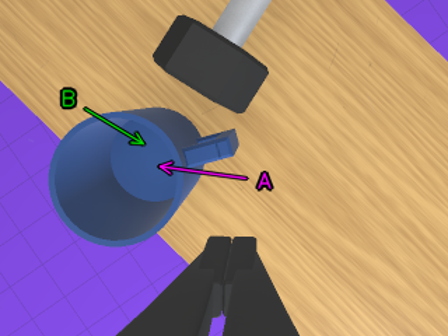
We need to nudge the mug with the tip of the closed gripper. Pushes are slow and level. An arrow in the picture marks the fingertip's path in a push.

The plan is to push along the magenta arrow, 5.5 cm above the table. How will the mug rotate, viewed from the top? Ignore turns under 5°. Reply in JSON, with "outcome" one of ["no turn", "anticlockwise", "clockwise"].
{"outcome": "no turn"}
